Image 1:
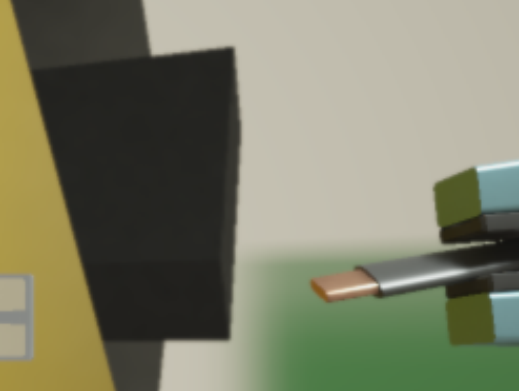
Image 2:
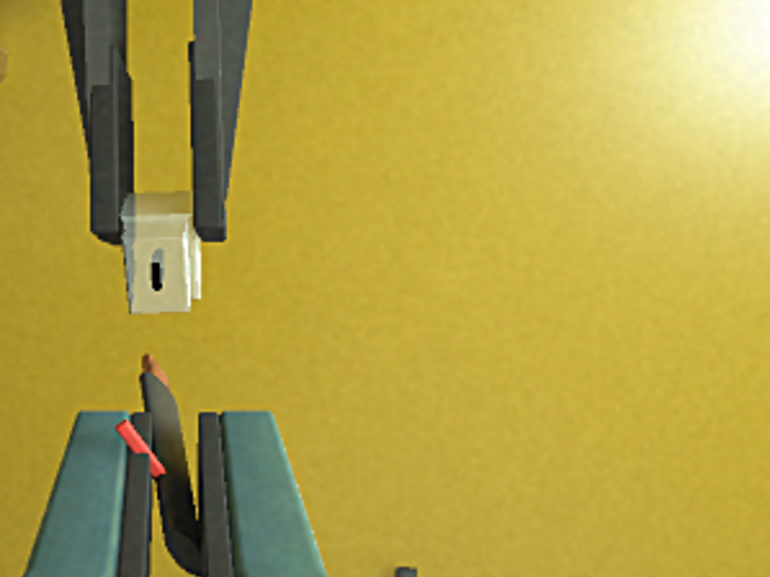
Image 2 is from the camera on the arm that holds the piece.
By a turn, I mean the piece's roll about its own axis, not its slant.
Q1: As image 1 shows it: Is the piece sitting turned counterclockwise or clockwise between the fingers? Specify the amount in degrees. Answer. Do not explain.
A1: 31° clockwise
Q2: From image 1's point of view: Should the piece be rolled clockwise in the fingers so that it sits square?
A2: No
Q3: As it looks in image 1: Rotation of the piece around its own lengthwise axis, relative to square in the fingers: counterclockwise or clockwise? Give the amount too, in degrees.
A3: 31° clockwise
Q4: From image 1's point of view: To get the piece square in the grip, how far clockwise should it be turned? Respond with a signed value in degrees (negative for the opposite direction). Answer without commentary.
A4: -31
